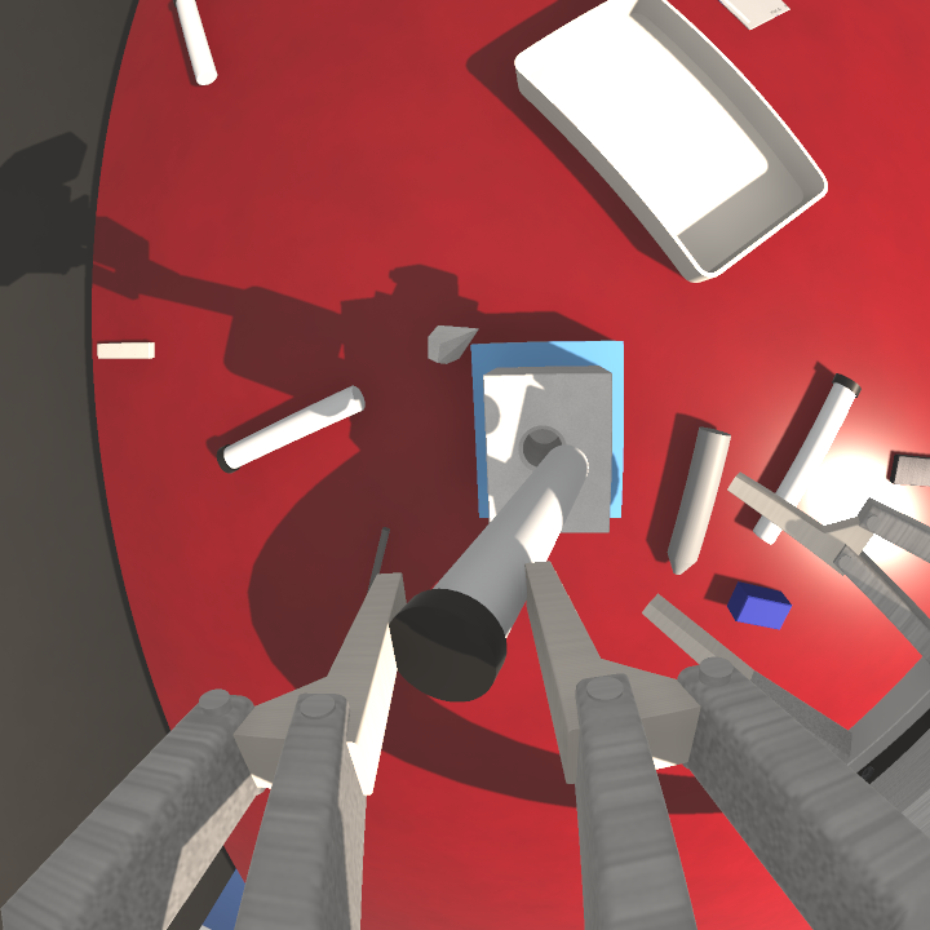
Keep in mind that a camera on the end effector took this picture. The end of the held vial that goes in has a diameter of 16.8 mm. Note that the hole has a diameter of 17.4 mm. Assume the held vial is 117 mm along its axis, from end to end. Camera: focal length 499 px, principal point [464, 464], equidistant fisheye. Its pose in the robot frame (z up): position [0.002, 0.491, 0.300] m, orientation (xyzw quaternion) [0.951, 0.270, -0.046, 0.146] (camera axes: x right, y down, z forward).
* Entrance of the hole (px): [542, 449]
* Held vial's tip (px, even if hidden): [566, 466]
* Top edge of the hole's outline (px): [543, 429]
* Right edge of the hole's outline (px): [562, 450]
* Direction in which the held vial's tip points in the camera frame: [0.36, -0.27, 0.89]
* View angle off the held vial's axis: 18.8°
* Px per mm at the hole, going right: 2.3
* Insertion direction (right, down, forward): [0.17, -0.25, 0.95]
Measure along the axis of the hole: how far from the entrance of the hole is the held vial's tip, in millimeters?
Can't tell exactly from nearly end-on: roughly 20 to 42 mm. A look from the side would settle it.
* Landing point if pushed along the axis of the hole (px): [564, 448]
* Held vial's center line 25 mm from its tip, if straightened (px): [569, 485]
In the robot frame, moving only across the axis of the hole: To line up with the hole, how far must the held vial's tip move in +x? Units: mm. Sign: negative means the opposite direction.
-7.9
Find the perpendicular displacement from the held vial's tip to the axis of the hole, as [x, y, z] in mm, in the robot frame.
[-7.9, -5.6, 0.0]
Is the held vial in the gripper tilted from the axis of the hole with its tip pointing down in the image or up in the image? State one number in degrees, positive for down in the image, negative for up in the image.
-1.9
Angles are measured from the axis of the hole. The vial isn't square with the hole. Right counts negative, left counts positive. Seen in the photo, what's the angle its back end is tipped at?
11.6°
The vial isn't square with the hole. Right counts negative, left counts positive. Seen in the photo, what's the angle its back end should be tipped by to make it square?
-11.6°
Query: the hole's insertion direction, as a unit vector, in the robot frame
[0.00, 0.00, -1.00]
